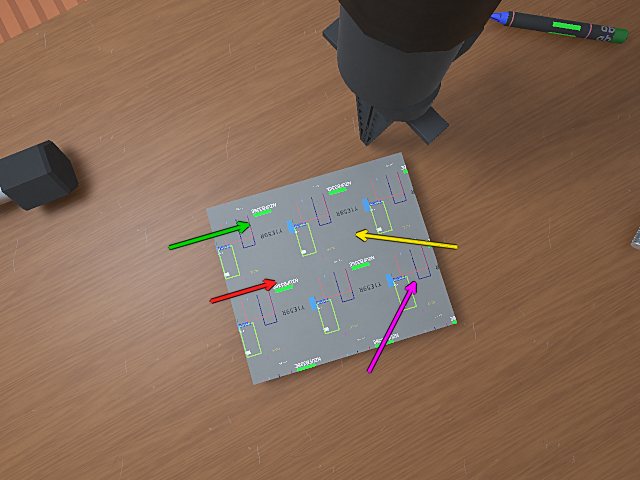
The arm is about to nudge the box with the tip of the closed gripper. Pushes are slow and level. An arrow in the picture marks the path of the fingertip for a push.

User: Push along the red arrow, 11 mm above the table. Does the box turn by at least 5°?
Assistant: No
